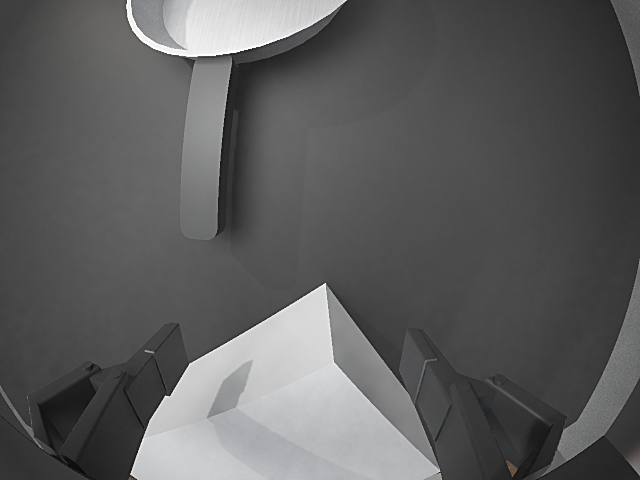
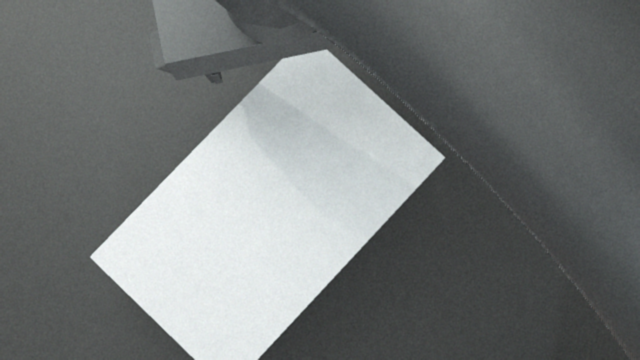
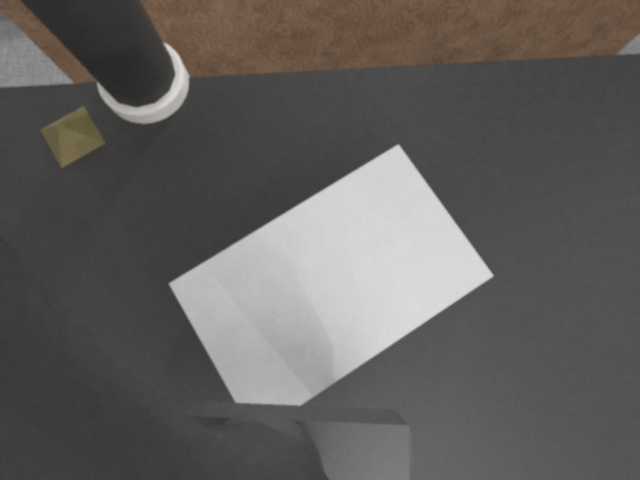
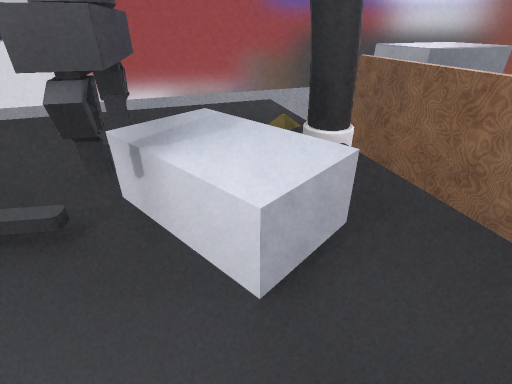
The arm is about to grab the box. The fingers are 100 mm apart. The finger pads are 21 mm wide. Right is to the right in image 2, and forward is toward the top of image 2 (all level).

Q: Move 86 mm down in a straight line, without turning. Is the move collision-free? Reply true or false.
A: false
